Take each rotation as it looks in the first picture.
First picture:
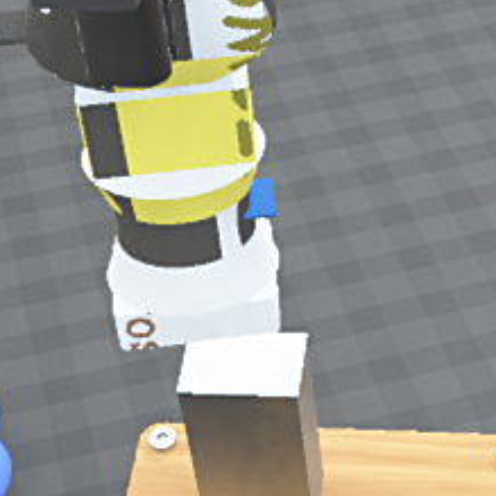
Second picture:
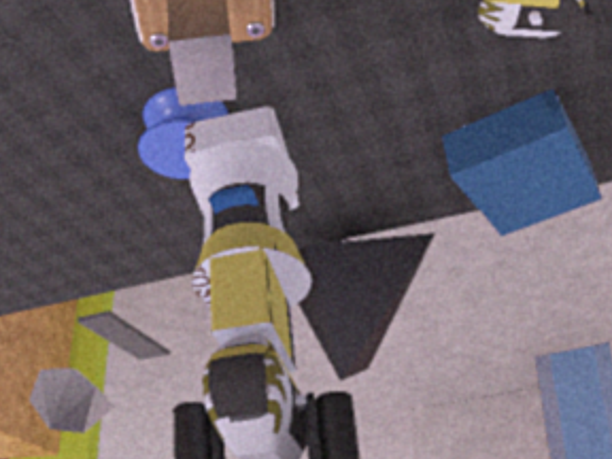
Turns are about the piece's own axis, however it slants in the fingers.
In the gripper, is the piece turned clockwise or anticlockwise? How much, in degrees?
12° anticlockwise
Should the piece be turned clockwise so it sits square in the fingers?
yes
